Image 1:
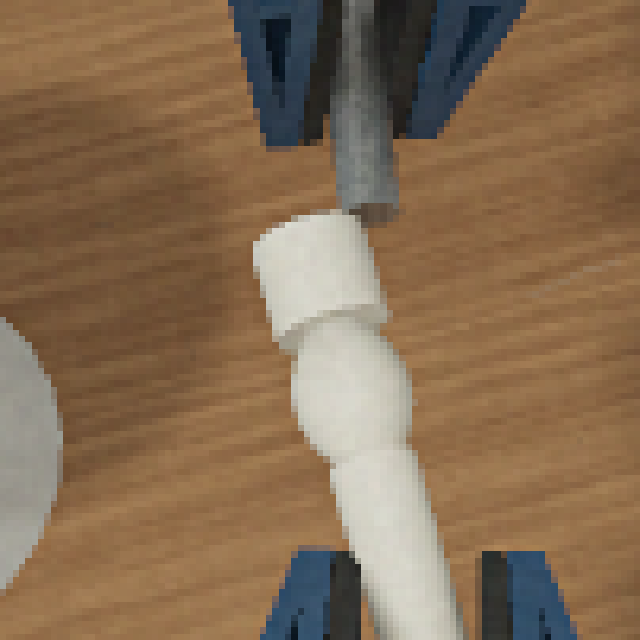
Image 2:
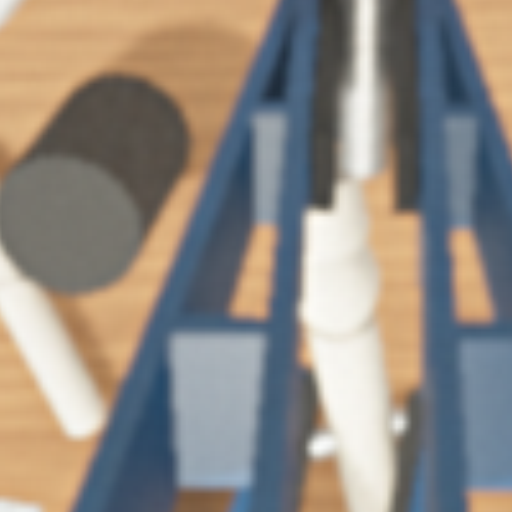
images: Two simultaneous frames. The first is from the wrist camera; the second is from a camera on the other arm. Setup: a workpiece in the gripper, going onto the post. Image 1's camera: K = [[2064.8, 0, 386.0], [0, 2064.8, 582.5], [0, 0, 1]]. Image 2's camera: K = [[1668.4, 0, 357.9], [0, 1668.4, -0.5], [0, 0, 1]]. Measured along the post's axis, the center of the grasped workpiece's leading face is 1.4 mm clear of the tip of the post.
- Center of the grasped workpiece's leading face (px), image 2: (311, 167)
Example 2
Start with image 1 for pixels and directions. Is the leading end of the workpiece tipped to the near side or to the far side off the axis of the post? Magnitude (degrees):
0 degrees
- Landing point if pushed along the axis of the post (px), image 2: (311, 157)
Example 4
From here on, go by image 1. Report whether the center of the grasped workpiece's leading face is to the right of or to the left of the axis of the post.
Left
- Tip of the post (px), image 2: (364, 161)
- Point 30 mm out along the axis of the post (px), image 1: (408, 540)
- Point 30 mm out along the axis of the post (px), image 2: (360, 370)
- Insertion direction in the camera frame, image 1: [-0.11, -0.97, 0.21]
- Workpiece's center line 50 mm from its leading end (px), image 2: (377, 495)
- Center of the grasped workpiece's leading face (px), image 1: (306, 236)
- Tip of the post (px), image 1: (370, 214)
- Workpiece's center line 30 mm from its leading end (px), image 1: (398, 553)
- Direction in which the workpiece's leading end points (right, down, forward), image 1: [-0.27, -0.94, 0.20]
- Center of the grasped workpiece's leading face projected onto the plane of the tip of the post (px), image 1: (305, 222)
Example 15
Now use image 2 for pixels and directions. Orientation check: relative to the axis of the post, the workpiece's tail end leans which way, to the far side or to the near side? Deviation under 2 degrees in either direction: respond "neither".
neither
